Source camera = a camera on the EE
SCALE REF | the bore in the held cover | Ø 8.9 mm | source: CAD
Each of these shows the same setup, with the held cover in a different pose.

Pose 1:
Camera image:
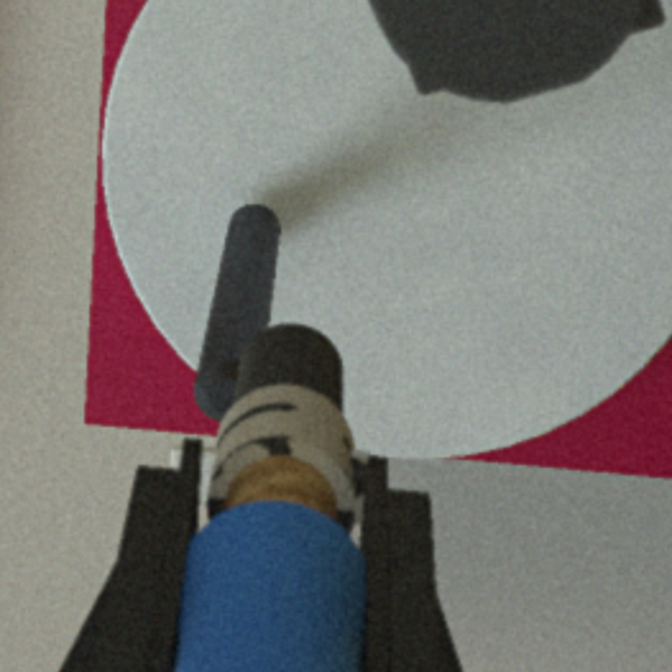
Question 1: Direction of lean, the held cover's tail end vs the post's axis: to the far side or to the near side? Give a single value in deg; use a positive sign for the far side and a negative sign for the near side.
0
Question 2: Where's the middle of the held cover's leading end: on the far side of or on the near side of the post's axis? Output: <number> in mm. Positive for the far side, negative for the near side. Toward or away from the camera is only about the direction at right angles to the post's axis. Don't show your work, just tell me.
-4.4
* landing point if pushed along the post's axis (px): (291, 370)
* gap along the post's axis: 0.2 mm

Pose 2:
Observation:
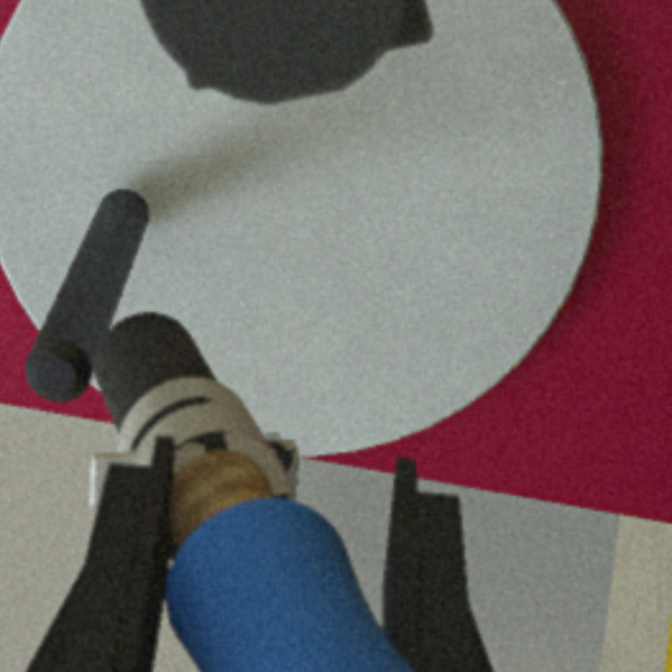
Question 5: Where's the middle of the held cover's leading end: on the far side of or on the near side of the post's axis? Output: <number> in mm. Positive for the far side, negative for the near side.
-6.6
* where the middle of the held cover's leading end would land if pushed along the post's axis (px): (146, 353)
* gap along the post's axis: 2.0 mm

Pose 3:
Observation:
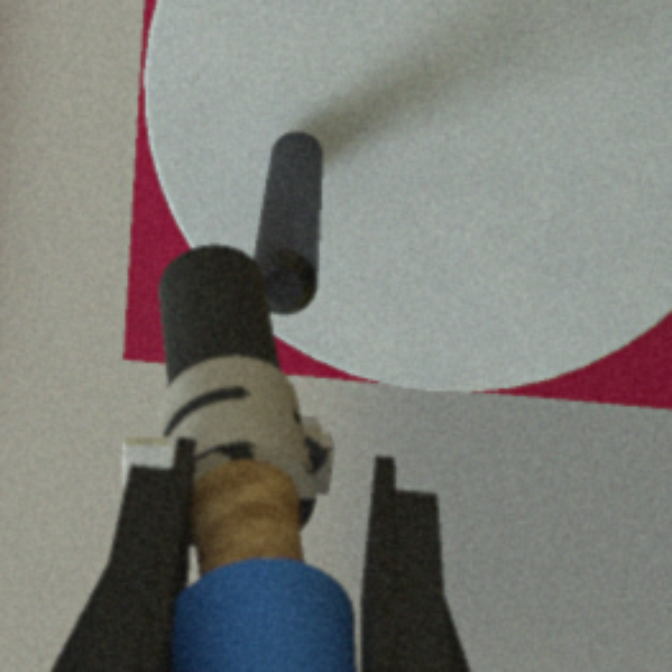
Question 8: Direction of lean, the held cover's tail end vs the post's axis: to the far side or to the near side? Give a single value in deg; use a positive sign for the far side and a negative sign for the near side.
18
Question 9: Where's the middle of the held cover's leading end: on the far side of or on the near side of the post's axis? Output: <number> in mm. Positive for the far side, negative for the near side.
-0.2
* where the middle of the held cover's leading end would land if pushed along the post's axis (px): (214, 273)
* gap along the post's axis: 5.0 mm

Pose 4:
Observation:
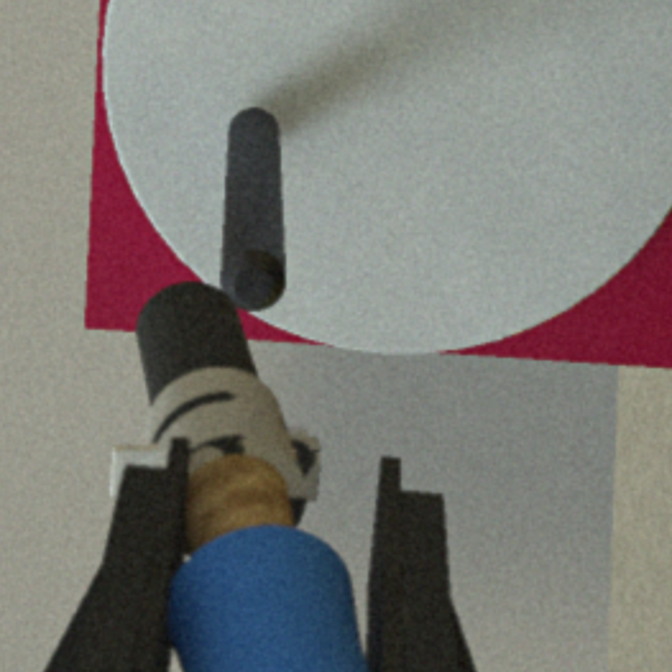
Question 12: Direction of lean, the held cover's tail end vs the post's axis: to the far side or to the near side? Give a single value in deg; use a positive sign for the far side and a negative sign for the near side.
6
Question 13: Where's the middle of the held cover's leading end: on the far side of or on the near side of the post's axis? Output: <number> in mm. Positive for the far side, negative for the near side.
1.9
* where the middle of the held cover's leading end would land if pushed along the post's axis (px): (190, 297)
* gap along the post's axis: 9.0 mm

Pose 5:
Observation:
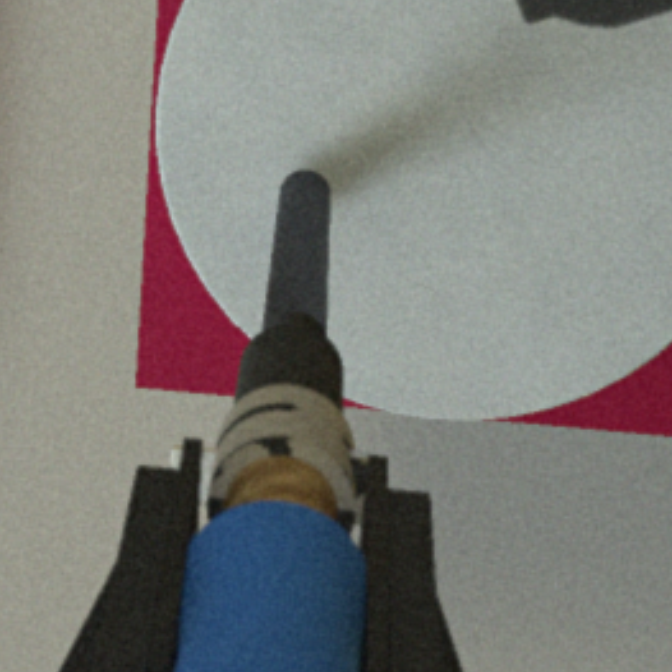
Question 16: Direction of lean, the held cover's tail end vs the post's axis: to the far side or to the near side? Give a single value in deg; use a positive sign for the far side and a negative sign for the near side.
0
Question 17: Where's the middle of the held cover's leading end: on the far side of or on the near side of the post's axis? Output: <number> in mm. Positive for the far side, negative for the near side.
0.0
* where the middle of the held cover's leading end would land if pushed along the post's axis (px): (293, 347)
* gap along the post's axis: 7.5 mm
